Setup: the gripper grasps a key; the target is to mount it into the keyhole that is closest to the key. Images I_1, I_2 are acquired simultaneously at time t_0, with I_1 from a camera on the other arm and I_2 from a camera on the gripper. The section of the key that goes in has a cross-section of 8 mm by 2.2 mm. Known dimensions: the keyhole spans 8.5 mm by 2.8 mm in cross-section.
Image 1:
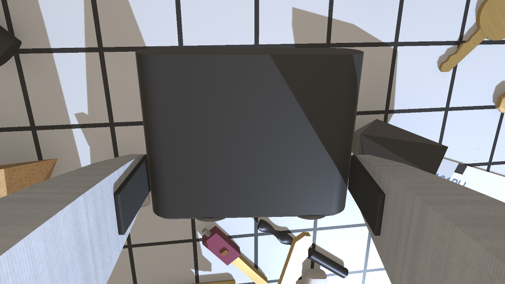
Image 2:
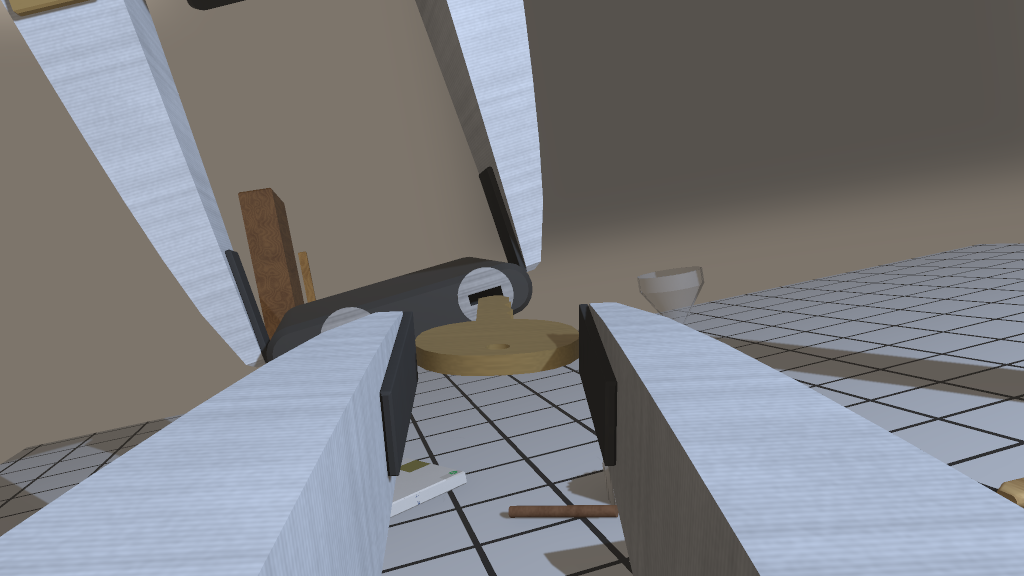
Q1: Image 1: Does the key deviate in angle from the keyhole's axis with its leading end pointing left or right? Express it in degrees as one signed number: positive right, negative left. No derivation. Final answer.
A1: +13
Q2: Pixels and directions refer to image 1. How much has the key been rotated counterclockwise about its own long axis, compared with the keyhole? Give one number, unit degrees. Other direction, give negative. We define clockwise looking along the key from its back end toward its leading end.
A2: -13
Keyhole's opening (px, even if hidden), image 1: x=308, y=208
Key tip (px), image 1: x=306, y=234
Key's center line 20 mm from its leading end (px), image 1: x=291, y=276
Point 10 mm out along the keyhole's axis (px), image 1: x=306, y=232
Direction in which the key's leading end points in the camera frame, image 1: [0.24, -0.89, -0.38]
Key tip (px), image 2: x=496, y=300
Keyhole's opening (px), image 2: x=485, y=295
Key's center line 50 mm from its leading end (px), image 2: x=497, y=351
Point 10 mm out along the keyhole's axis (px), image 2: x=494, y=299
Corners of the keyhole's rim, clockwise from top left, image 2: x=467, y=295, x=500, y=285, x=503, y=296, x=470, y=306
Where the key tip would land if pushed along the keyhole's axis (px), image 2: x=486, y=296
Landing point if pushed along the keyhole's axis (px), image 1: x=308, y=207
